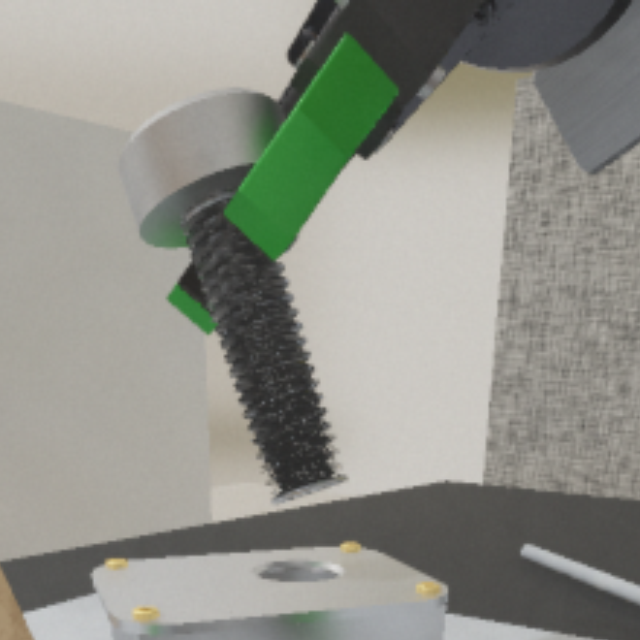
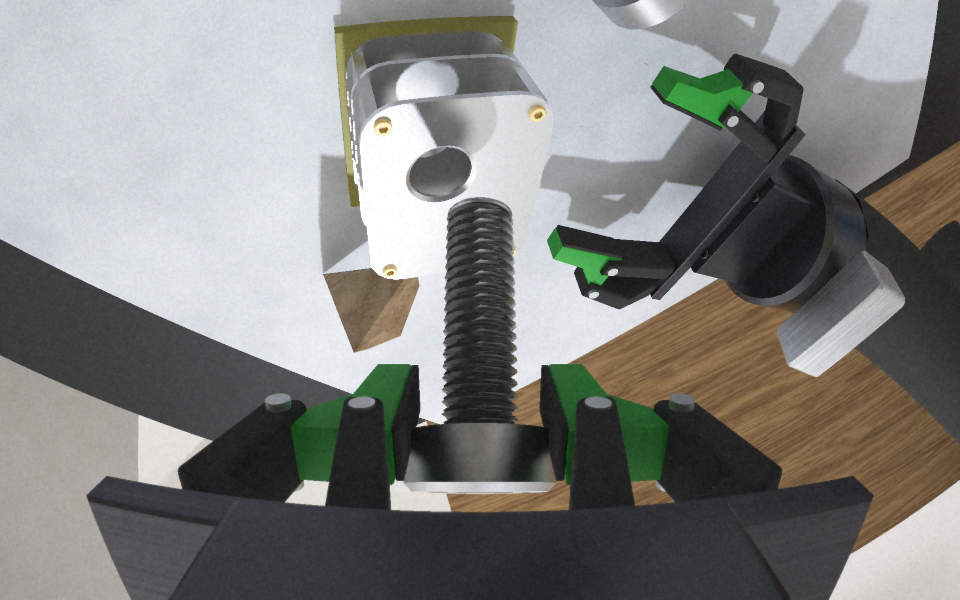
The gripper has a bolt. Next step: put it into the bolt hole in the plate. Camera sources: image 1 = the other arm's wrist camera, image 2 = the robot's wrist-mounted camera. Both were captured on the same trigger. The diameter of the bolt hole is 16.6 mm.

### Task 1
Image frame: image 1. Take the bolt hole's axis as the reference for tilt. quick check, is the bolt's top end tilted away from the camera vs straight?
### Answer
yes
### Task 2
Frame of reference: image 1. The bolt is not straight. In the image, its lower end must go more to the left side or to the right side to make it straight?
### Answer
left
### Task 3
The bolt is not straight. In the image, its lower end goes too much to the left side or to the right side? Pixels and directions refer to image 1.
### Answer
right
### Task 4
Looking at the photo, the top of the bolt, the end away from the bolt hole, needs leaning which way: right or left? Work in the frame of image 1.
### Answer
right
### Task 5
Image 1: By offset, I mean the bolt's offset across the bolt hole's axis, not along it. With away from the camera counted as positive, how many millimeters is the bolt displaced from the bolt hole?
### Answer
-5.0 mm
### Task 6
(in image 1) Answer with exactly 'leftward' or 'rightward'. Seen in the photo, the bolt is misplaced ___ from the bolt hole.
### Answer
rightward
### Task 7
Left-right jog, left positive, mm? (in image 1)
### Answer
2.3 mm
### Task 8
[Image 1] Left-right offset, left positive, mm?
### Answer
-2.3 mm
